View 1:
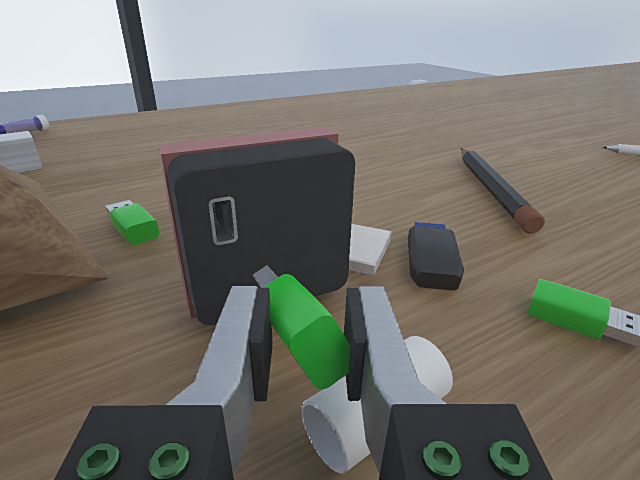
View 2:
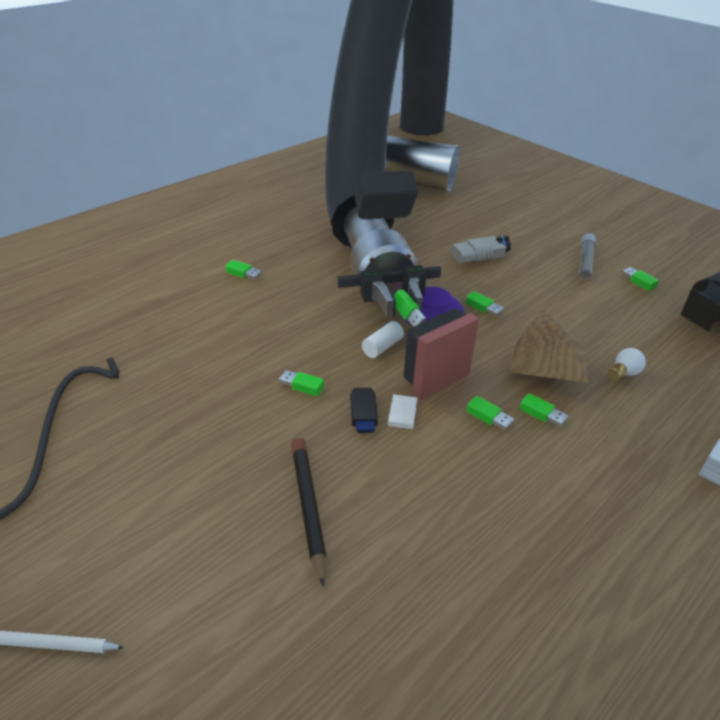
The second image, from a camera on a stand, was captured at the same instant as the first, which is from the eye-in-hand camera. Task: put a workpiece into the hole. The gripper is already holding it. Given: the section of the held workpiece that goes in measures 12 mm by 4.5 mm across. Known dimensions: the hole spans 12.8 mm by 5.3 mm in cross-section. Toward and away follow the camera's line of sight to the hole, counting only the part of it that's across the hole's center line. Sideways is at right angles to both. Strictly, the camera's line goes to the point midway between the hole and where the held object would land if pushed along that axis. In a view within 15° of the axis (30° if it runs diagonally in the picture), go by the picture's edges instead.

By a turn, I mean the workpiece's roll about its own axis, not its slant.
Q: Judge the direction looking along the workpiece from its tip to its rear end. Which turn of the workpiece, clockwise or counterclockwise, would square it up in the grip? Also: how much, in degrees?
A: 29 degrees counterclockwise

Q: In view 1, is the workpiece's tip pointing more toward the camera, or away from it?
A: Away

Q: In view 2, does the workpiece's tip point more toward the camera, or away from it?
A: Toward
